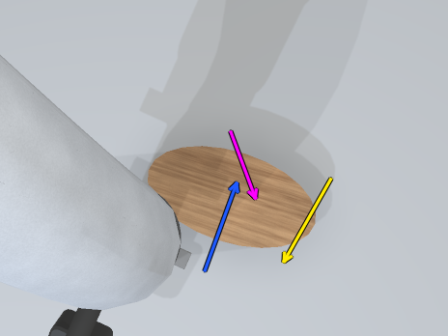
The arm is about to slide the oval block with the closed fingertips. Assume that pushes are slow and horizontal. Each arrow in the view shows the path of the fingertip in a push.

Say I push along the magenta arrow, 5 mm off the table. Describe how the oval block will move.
It slides, and turns clockwise by about 25° (seen from above).
